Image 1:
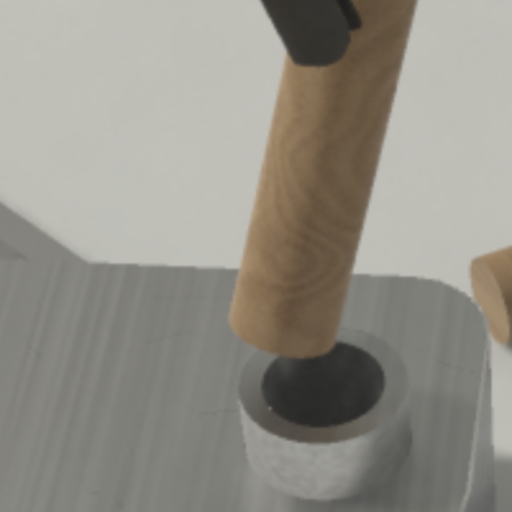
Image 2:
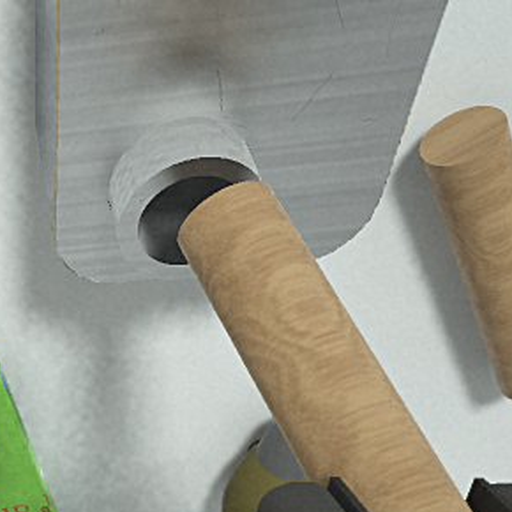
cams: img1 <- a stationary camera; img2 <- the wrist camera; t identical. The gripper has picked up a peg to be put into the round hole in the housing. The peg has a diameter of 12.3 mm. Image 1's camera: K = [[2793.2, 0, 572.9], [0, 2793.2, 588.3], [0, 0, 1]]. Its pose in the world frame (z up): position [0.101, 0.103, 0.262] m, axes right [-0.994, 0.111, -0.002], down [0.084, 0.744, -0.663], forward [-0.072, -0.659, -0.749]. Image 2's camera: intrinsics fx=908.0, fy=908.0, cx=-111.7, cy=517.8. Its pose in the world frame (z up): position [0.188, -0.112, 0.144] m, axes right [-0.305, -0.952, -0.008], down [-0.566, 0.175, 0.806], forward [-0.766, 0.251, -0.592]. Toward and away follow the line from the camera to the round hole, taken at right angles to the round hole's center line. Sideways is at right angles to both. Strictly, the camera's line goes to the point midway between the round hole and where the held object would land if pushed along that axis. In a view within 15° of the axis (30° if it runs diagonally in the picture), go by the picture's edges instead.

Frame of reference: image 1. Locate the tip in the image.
(282, 328)
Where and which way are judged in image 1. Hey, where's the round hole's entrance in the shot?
(323, 383)
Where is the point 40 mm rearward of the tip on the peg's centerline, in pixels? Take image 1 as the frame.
(357, 3)
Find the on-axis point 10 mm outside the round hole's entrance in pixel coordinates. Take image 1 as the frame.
(317, 318)
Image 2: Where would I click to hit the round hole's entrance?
(190, 222)
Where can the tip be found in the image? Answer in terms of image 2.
(224, 218)
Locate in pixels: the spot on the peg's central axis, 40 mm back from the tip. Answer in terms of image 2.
(383, 491)
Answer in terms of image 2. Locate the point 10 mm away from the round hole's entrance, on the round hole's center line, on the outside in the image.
(205, 270)
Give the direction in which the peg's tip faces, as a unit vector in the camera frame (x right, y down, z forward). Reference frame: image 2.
[-0.29, -0.87, 0.40]
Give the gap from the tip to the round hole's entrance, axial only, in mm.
5.9 mm
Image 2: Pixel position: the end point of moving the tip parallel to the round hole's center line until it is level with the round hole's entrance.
(214, 190)
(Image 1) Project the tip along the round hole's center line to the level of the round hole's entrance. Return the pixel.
(286, 366)
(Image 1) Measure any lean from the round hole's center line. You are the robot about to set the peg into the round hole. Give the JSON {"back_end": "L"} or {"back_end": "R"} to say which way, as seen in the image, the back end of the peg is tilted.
{"back_end": "R"}
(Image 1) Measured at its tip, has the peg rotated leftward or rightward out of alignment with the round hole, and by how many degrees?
Leftward, 16°
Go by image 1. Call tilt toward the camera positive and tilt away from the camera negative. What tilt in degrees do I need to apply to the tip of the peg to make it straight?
-13°
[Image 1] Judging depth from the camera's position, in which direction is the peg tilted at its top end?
Away from the camera's position
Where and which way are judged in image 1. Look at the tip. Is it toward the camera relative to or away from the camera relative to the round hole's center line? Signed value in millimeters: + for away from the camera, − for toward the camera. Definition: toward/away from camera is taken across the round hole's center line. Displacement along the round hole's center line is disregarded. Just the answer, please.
3.3
